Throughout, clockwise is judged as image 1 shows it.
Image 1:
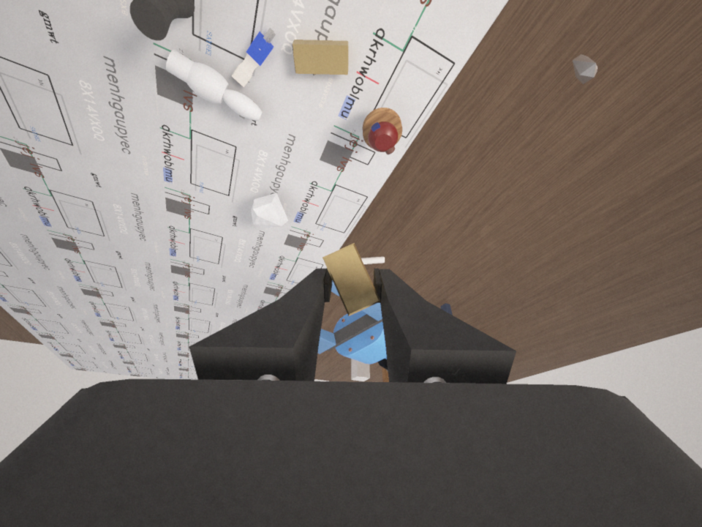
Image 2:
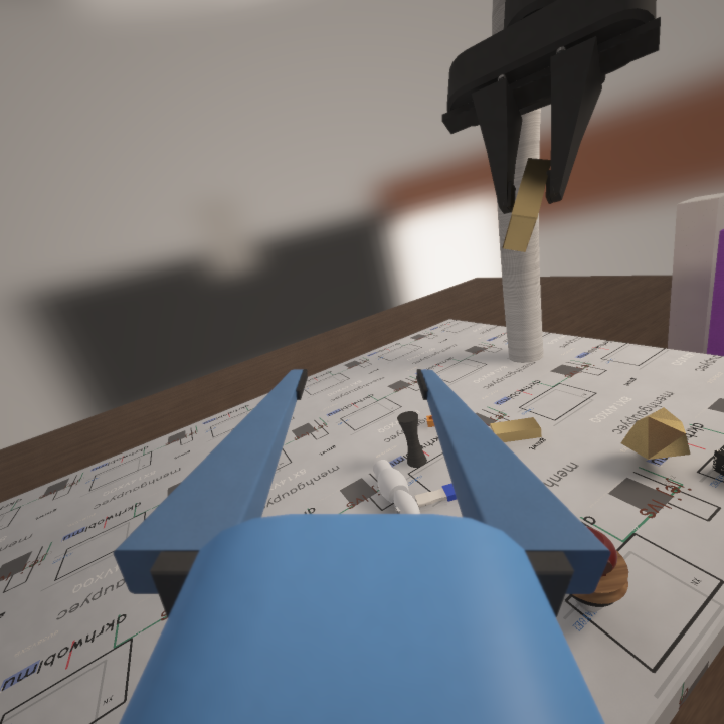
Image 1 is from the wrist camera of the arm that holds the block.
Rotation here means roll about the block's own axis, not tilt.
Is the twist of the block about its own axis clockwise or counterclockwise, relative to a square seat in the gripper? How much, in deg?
counterclockwise, 24.9°

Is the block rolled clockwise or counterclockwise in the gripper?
counterclockwise
